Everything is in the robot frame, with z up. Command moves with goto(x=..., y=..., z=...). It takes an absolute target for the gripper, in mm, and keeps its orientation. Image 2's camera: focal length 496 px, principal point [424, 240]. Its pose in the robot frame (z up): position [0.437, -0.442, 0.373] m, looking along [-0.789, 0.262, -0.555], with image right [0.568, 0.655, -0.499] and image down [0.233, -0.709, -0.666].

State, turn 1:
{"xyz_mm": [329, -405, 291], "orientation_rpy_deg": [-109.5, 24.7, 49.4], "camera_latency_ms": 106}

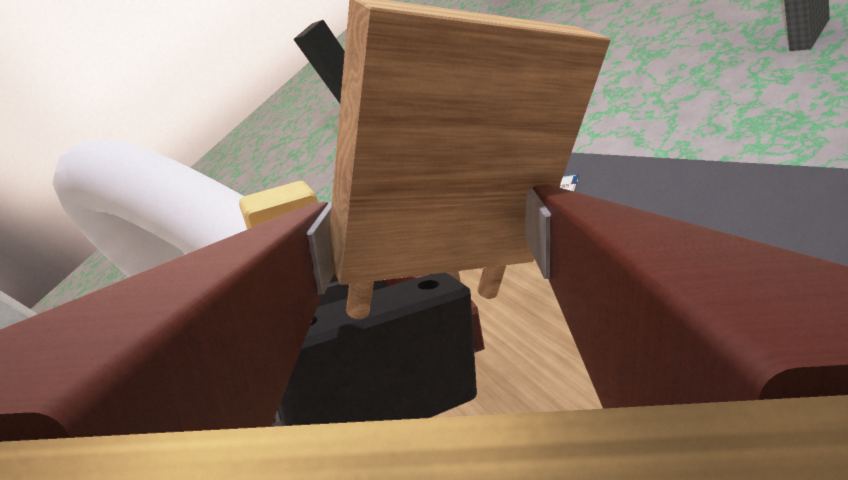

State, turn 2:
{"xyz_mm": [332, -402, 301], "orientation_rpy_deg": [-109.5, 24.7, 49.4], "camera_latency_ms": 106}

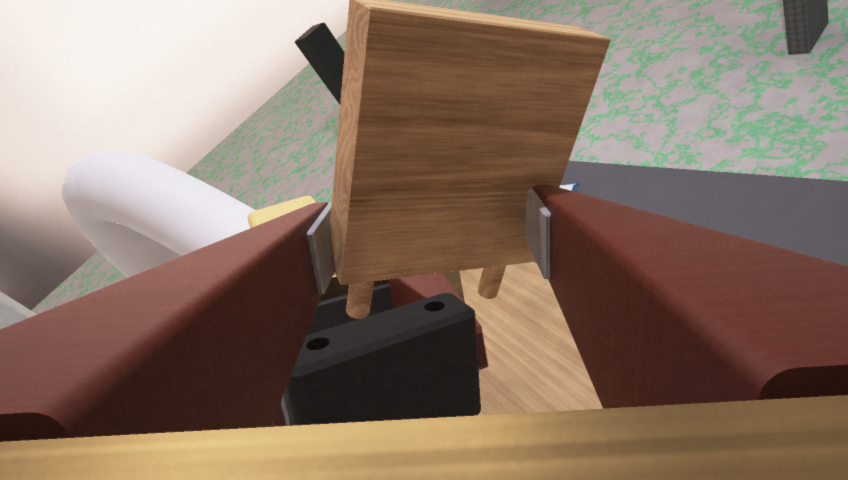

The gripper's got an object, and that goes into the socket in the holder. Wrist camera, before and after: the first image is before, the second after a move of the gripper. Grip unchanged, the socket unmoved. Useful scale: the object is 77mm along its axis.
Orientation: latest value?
[-109.5, 24.7, 49.4]
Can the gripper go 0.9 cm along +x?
goto(x=341, y=-402, z=301)
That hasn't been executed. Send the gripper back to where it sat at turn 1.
goto(x=329, y=-405, z=291)
